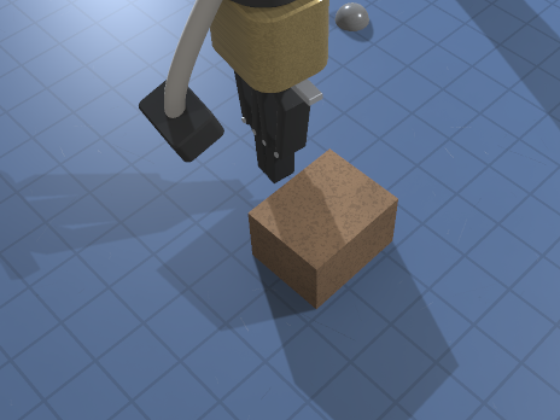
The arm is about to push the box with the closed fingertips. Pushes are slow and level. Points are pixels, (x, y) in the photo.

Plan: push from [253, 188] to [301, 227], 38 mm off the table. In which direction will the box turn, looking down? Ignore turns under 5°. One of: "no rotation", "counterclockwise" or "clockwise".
counterclockwise
